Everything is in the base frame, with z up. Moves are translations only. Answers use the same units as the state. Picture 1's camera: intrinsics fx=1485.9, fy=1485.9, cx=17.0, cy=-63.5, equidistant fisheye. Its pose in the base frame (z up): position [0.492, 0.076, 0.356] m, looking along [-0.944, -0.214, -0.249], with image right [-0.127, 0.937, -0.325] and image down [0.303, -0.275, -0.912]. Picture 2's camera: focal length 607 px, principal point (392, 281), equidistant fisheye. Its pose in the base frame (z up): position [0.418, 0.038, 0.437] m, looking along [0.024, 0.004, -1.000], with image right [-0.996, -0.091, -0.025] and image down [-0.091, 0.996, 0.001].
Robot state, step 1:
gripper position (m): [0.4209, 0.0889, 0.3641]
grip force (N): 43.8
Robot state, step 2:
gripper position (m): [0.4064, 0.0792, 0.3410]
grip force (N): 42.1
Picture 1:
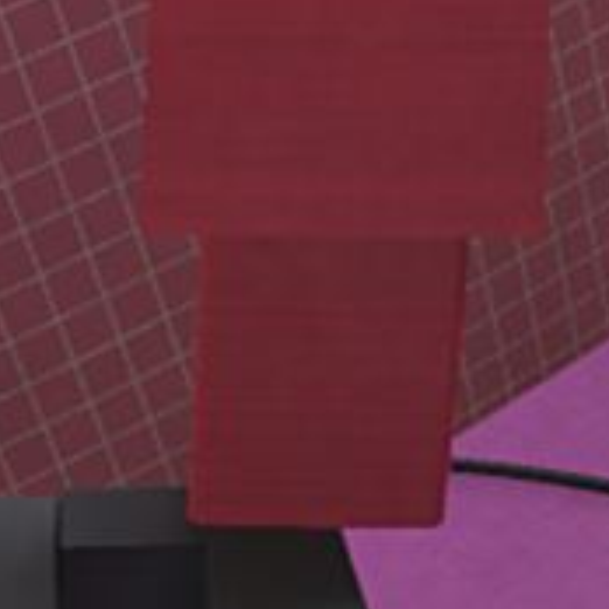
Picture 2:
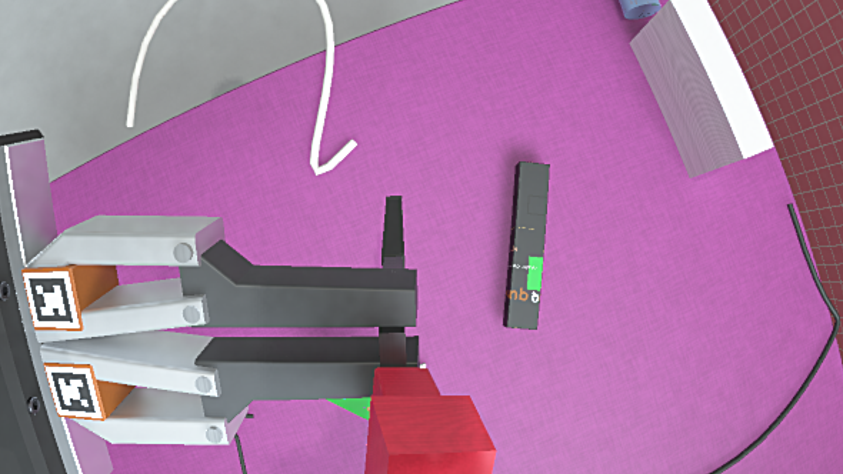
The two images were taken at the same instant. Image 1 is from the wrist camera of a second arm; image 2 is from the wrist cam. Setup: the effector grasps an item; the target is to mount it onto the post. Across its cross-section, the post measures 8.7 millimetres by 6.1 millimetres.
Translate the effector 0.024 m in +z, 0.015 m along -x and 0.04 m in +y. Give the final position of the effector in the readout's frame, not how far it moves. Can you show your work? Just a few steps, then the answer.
Now at [0.4064, 0.0792, 0.3410]
Move by [-0.0150, 0.0400, 0.0240]
x: 0.4064 - 0.0150 = 0.3914
y: 0.0792 + 0.0400 = 0.1192
z: 0.3410 + 0.0240 = 0.3650
So: [0.3914, 0.1192, 0.3650]
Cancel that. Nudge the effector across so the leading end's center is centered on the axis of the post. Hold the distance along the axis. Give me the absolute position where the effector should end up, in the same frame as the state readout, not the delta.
[0.4088, 0.0686, 0.3446]
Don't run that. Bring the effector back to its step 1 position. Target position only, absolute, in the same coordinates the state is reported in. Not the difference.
[0.4209, 0.0889, 0.3641]
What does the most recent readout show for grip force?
42.1 N
